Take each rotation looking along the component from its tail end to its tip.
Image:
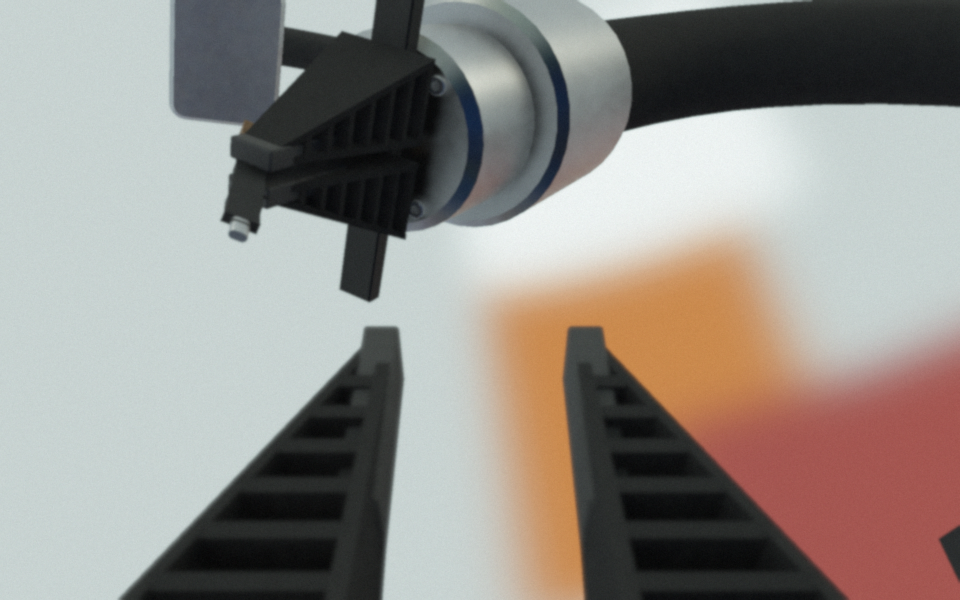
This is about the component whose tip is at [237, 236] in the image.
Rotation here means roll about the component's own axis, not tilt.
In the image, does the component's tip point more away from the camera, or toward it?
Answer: toward
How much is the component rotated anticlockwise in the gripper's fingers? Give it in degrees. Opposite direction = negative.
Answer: +17
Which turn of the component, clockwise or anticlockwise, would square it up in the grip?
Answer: clockwise
